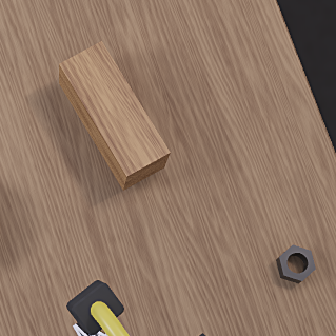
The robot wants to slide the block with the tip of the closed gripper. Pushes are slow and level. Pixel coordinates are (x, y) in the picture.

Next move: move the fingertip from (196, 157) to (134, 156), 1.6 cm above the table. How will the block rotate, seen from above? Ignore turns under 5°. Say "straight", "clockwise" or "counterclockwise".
clockwise

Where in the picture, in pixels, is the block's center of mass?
(112, 116)
